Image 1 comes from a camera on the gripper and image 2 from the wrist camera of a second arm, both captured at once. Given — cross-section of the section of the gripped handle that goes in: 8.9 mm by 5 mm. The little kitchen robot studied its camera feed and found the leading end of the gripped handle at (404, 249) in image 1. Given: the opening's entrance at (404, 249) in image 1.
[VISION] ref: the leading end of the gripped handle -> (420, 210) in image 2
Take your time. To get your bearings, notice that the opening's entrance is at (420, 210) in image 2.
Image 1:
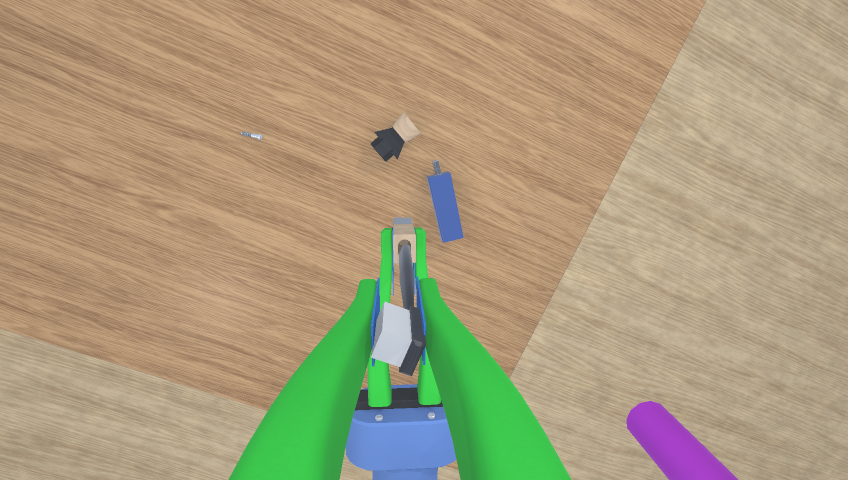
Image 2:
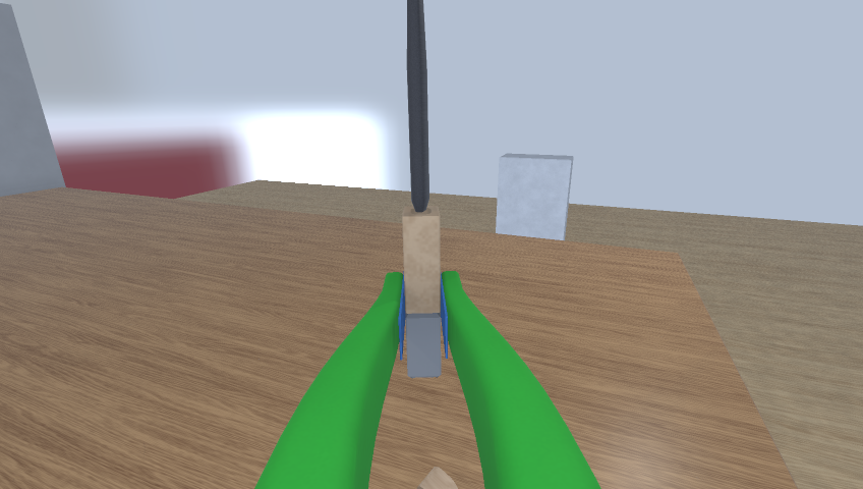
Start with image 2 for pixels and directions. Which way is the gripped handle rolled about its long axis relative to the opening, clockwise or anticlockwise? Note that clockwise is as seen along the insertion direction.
Clockwise
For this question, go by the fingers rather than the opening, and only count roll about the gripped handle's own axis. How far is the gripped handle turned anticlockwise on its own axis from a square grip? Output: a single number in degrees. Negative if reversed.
-22
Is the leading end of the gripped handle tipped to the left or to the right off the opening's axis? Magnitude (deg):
0°
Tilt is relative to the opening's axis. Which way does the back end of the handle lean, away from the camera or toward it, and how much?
Toward the camera, 2 degrees.
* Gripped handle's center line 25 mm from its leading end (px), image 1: (405, 262)
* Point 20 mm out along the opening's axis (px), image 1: (405, 257)
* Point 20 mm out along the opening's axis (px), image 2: (419, 153)
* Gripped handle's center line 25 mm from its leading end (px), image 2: (418, 137)
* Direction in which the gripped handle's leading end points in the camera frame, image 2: [0.02, 0.94, 0.33]
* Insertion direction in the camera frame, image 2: [0.01, 0.95, 0.30]
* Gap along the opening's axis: 0.2 mm
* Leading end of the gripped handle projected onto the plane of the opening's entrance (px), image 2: (420, 211)
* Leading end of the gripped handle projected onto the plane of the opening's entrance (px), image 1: (404, 249)
